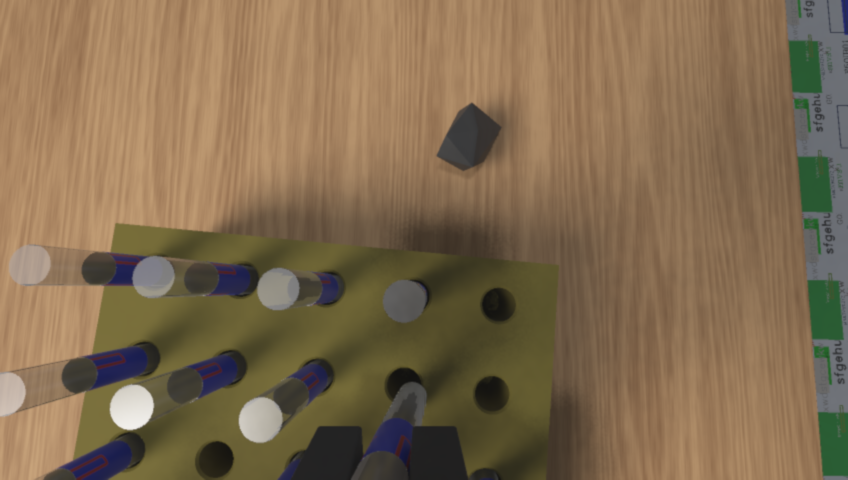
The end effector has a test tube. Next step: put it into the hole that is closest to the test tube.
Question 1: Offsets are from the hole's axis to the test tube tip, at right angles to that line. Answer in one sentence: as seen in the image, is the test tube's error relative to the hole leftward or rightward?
Its error is rightward.

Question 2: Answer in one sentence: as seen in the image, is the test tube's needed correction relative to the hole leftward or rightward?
Its needed correction is leftward.

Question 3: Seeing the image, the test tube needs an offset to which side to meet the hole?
The left

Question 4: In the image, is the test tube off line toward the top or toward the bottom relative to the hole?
Toward the bottom

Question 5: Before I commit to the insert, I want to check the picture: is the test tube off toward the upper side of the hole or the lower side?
It's off toward the lower side in the picture.

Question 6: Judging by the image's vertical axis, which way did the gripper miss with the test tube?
Down

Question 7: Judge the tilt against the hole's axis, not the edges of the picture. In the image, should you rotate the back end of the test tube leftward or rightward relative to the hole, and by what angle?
Rightward, 2.8°

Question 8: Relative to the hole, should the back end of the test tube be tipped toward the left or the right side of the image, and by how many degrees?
Toward the right side, 2.8 degrees
